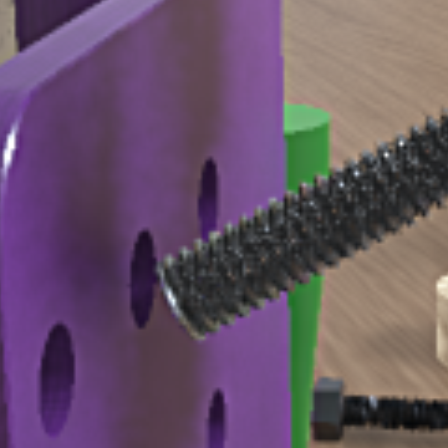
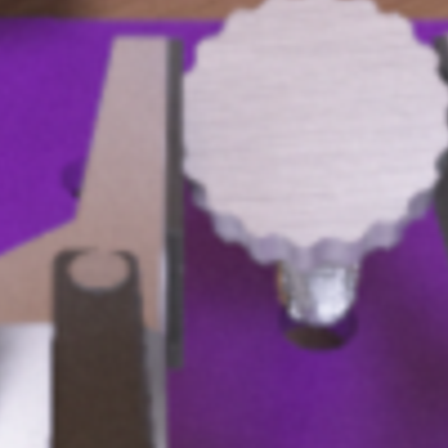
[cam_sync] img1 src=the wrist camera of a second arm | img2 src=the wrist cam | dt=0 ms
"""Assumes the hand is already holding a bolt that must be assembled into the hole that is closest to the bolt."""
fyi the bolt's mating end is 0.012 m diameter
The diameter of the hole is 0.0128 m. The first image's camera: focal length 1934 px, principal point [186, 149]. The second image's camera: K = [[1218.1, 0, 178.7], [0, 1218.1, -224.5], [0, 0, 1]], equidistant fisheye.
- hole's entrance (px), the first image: [143, 278]
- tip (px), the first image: [177, 302]
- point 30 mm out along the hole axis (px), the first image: [376, 289]
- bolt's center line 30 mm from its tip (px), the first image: [382, 191]
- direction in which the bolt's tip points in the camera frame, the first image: [-0.86, 0.48, 0.19]
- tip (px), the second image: [317, 290]
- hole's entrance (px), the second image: [318, 322]
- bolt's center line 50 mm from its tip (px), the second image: [315, 192]
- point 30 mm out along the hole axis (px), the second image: [338, 184]
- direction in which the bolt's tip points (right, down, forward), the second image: [0.11, 0.62, 0.78]
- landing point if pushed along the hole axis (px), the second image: [315, 308]
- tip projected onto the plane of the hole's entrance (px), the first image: [144, 300]
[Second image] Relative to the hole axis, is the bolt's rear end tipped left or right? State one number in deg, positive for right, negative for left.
-2
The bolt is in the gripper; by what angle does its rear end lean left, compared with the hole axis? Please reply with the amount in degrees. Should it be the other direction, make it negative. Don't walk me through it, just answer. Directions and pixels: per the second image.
+2
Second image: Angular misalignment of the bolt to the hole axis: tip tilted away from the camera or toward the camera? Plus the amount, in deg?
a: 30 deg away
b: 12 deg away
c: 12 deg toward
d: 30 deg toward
a
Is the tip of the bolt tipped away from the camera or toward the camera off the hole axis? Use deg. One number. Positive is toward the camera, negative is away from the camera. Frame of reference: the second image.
-30
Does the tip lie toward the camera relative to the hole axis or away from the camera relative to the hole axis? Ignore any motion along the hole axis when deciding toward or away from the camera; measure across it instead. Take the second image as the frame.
away
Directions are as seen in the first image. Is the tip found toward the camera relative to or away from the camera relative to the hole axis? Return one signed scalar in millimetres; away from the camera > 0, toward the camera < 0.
+1
